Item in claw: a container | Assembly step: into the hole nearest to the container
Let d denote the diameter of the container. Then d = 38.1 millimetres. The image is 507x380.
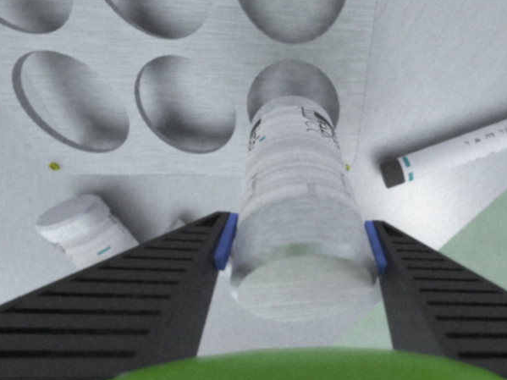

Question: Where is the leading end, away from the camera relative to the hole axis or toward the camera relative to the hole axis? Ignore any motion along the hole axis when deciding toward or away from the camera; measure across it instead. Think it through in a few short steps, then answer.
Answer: Leading end at (292, 135), hole at (294, 112)
Gap along the axis ≈ 18.9 mm
Pushed straight in, it lands at (293, 121)
Its miss has a component of 9.6 px away from the camera
Scale that way ≈ 1.97 px/mm
Offset = 9.6 / 1.97 = 4.9 mm
So: away

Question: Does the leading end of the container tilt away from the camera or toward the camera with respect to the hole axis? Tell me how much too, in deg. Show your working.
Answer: If it were straight, the container would be seen about 22° from end-on
It's seen about 29° from end-on
Its back end leans 29 - 22 = 7° away from the camera, so its leading end points toward the camera
So: 7° toward

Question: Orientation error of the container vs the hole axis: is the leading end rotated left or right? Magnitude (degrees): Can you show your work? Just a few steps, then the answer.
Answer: Leading end at (292, 135)
50 mm back along its center line: (299, 211)
If it were straight, that would be at (289, 196)
The difference has a component of 10.5 px right
At about 3.1 px/mm, that's 10.5 / 3.1 = 3.4 mm
Its back end leans asin(3.4 / 50) = 4° that way, so its leading end points left
So: 4° left

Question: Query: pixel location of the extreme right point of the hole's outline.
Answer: (339, 116)

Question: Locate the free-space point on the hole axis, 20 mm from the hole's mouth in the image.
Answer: (293, 126)

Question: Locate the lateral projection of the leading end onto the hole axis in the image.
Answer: (293, 125)
